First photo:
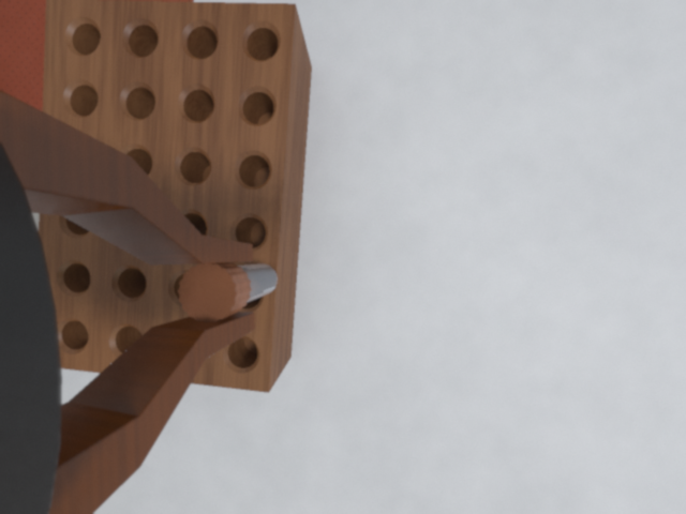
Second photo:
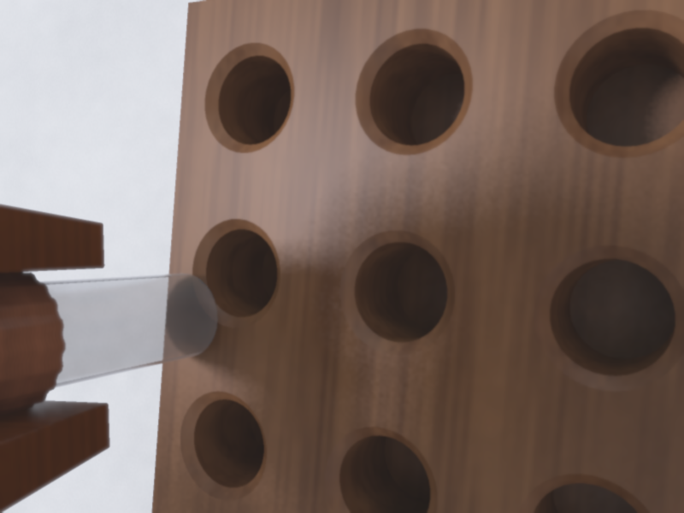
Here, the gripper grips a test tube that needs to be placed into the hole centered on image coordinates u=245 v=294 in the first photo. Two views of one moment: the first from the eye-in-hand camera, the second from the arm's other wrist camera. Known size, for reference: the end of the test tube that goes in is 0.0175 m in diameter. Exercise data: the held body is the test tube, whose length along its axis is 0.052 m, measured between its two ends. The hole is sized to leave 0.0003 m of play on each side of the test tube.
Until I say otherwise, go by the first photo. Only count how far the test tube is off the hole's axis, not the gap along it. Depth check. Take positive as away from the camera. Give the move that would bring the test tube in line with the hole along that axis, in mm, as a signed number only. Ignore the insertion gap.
+13.5

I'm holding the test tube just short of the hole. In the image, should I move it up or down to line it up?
down

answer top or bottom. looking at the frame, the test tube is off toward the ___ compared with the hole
top
